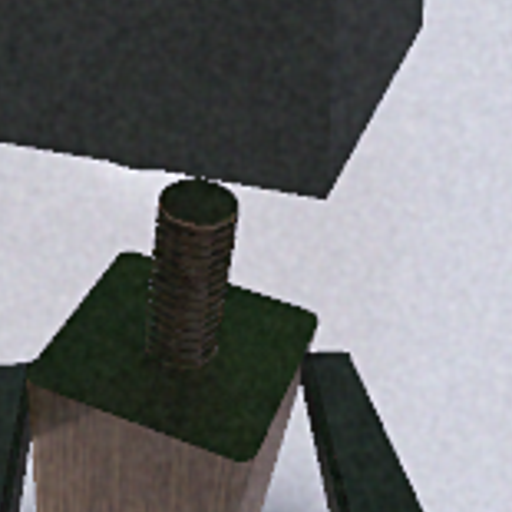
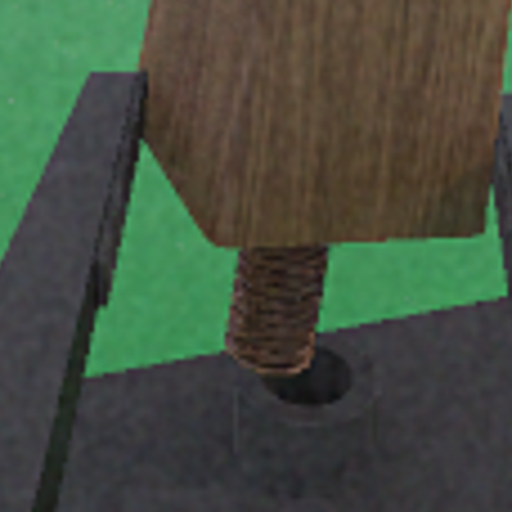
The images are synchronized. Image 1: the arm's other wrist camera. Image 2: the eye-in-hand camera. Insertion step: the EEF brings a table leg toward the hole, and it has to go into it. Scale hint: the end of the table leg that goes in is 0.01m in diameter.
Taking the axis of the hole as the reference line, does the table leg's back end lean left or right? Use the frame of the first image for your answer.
Left

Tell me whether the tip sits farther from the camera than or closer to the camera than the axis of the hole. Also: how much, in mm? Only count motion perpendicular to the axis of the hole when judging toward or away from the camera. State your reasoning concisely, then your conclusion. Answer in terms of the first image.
The first image: tip at (199, 199), hole at (161, 140)
The second image: tip at (267, 350), hole at (306, 374)
Let g be the gap along the axis, d the offset away from the first image's camera, and s the offset to the right in the first image
s ≈ 4.3 mm
In the first image it looks 7.1 mm out along the axis: 0.89 g - 0.45 d + 0.01 s = 7.1
In the second image it looks 2.1 mm out along the axis: 0.78 g + 0.63 d - 0.01 s = 2.1
Solving: g = 5.9 mm, d = -3.9 mm
Answer: Closer, 3.9 mm

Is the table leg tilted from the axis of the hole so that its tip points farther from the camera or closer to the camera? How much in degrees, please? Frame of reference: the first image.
Closer, 5°

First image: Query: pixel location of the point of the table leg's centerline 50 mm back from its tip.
(161, 490)

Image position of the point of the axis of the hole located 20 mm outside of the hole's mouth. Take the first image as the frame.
(165, 282)

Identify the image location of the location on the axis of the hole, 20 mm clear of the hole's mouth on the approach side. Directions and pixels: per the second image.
(310, 224)

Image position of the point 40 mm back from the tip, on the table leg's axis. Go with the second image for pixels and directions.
(321, 16)

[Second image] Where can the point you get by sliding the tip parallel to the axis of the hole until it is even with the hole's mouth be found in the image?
(266, 394)

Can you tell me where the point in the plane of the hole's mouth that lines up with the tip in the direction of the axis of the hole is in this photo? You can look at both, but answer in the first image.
(198, 154)

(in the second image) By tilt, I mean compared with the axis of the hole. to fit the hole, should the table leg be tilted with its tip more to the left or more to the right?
right

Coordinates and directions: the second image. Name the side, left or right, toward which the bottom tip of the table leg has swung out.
left
